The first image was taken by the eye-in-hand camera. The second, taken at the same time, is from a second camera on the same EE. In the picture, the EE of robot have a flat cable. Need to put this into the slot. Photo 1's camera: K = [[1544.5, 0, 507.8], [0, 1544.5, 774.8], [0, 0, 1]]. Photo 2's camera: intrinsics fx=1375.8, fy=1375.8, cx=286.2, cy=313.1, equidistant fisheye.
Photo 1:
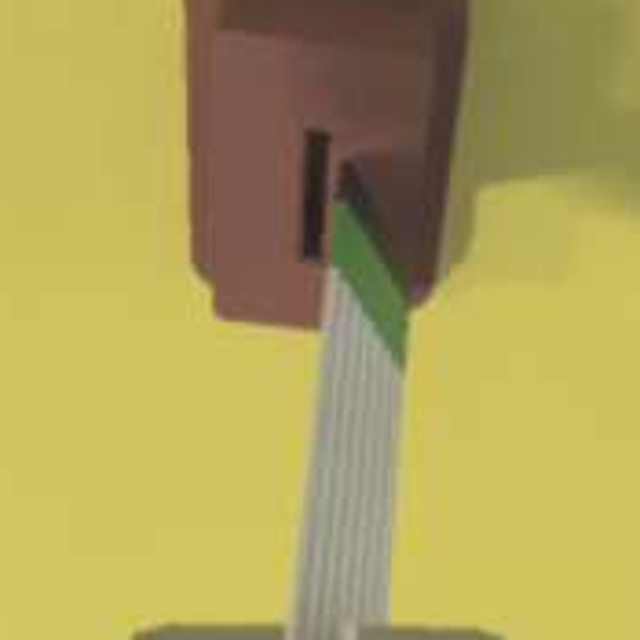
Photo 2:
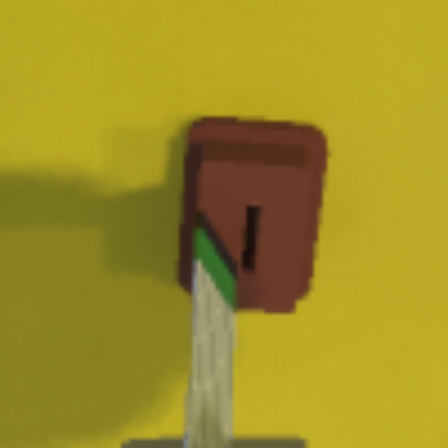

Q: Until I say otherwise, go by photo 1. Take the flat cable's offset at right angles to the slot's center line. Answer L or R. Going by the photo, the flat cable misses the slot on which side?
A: R
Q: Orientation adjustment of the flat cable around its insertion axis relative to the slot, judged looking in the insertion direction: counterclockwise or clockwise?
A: clockwise
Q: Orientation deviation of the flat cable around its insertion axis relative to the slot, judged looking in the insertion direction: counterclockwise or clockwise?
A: counterclockwise
